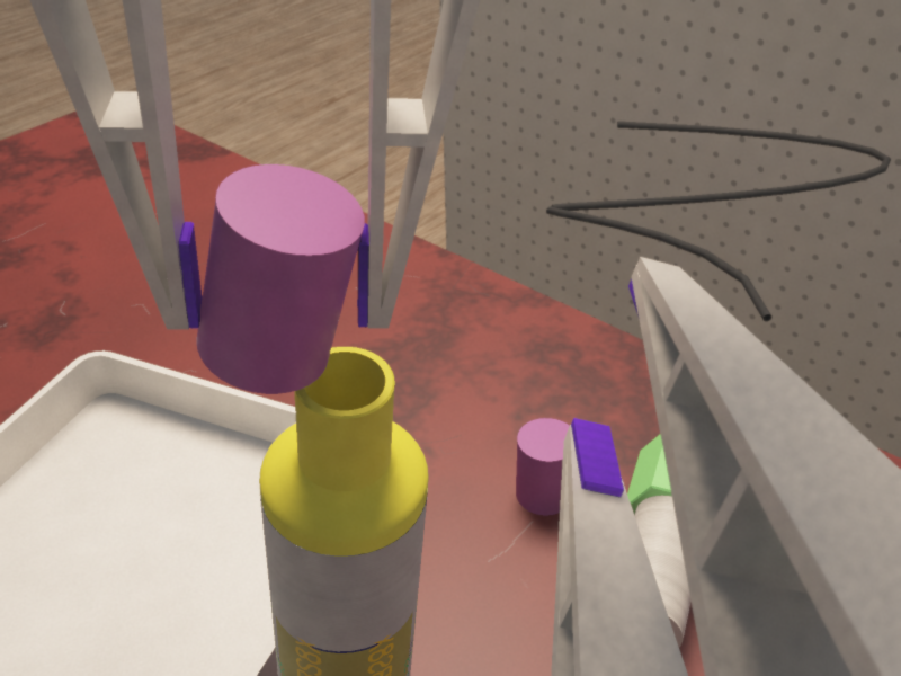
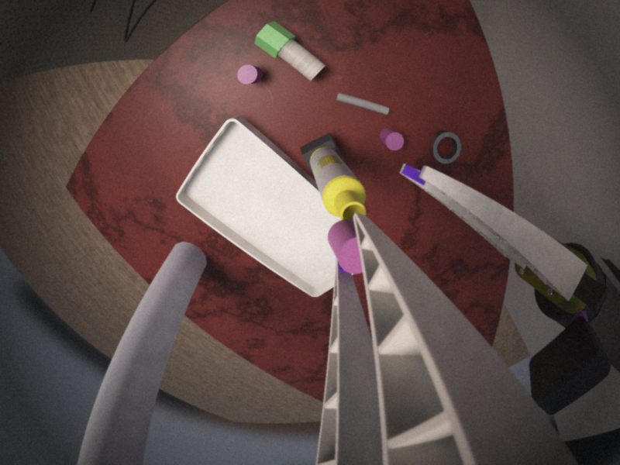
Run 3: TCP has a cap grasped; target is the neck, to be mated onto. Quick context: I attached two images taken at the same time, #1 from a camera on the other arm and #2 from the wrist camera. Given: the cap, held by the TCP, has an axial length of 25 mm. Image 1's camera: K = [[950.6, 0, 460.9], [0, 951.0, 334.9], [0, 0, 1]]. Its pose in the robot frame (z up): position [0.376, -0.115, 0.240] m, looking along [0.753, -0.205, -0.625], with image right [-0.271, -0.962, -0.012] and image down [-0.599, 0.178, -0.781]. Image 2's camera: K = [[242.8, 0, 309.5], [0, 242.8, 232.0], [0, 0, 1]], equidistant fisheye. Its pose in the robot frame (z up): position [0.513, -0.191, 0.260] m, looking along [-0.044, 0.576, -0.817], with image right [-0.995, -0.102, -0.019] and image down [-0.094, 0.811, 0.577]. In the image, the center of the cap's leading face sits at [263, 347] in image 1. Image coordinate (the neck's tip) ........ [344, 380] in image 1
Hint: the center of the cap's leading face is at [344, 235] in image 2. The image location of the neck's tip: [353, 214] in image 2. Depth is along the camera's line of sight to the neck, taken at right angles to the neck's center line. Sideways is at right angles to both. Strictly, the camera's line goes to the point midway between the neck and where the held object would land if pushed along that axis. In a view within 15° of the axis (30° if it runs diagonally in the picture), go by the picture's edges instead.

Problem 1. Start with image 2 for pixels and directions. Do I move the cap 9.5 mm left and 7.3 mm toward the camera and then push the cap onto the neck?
Not yet. That move goes the wrong way. Swing the cap's rear end 7 deg left and 9 deg away from the camera, pivoting on its leading end. Move the cap 9.5 mm right and 7.3 mm toward the camera. Then push it straight on.
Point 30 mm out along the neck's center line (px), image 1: [344, 217]
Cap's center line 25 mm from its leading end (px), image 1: [291, 210]
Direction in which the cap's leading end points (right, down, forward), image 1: [-0.28, 0.72, 0.64]
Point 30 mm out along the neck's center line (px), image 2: [369, 245]
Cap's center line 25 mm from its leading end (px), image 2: [358, 255]
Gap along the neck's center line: 4.7 mm
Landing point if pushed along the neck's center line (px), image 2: [342, 231]
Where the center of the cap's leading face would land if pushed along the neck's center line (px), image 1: [265, 369]
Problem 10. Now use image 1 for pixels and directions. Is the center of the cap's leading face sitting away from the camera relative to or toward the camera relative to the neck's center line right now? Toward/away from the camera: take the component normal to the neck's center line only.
Away
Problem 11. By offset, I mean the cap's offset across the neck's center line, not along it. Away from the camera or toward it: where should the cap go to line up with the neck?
Toward it
